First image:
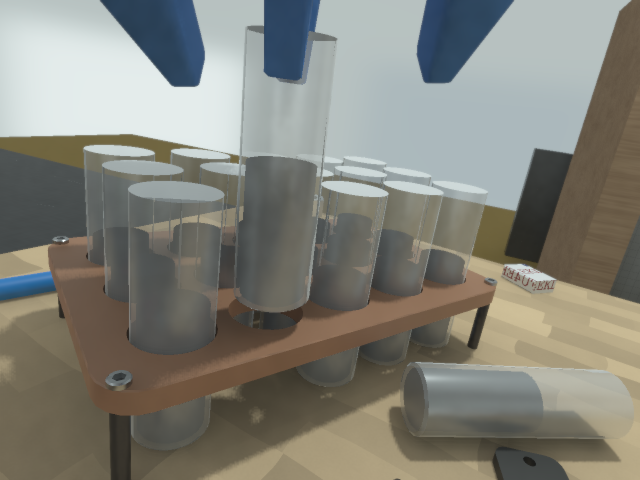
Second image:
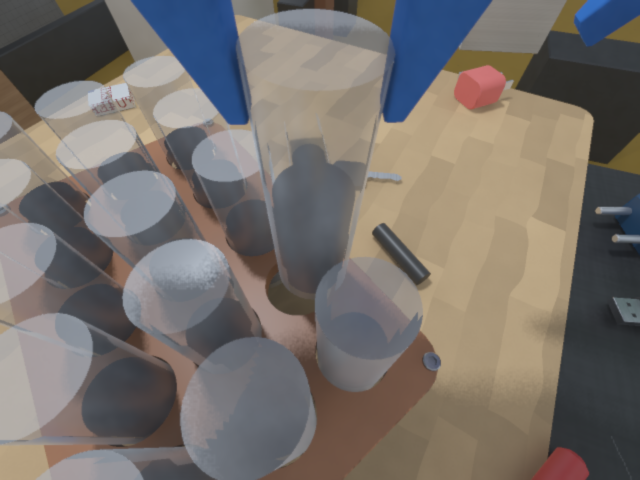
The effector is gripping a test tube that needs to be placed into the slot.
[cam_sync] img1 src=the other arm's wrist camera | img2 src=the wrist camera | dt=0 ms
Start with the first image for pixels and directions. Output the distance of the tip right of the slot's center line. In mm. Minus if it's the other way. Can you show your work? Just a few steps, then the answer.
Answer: Tip at [271, 295], slot at [266, 310]
Gap along the axis ≈ 8.9 mm
Pushed straight in, it lands at [269, 318]
Its miss has a component of 3.7 px right
Scale that way ≈ 2.91 px/mm
Offset = 3.7 / 2.91 = 1.3 mm
=> 1.3
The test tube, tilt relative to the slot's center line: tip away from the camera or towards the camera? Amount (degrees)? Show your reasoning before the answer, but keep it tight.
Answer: If it were straight, the test tube would be seen about 64° from end-on
It's seen about 62° from end-on
Its upper end leans 64 - 62 = 2° towards the camera, so its tip points away from the camera
=> 2 degrees away
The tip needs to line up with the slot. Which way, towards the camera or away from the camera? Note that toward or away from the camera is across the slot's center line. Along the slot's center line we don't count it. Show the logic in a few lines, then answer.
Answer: The first image: tip at [271, 295], slot at [266, 310]
The second image: tip at [312, 268], slot at [298, 283]
Let g be the gap along the axis, d the offset away from the first image's camera, and s the offset to the right in the first image
s ≈ 1.3 mm
In the first image it looks 5.0 mm out along the axis: 0.88 g + 0.48 d = 5.0
In the second image it looks 6.1 mm across the axis (right is positive): -1.0 d + 0.09 s = 6.1
Solving: g = 8.9 mm, d = -6.0 mm
=> away
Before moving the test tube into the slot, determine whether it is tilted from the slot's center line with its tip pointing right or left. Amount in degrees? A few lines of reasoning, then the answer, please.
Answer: Tip at [271, 295]
50 mm back along its center line: [283, 142]
If it were straight, that would be at [288, 142]
The difference has a component of 4.8 px left
At about 3.43 px/mm, that's 4.8 / 3.43 = 1.4 mm
Its upper end leans asin(1.4 / 50) = 2° that way, so its tip points right
=> 2 degrees right
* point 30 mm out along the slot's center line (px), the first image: [274, 229]
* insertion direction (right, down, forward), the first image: [-0.13, 0.94, 0.31]
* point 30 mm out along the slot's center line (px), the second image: [292, 242]
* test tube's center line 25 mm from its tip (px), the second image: [313, 232]
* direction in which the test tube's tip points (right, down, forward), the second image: [-0.03, 0.54, 0.84]
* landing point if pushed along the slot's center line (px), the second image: [313, 279]
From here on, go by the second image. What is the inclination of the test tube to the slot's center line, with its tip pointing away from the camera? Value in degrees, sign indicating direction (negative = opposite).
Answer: 2
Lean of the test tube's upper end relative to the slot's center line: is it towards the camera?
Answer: yes
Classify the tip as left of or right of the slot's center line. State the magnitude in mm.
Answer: 6.0 mm right
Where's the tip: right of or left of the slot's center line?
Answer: right
